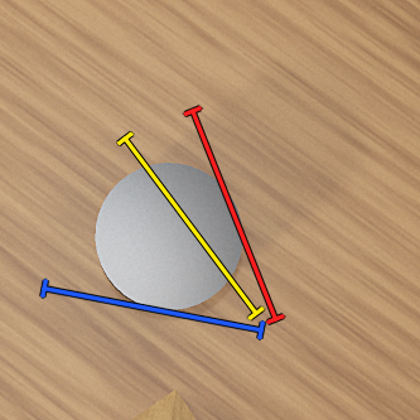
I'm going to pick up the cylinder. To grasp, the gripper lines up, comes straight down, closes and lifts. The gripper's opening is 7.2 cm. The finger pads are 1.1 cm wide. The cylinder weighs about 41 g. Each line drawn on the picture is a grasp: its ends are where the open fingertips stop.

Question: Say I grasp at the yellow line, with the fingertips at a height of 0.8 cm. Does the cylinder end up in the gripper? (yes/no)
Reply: yes
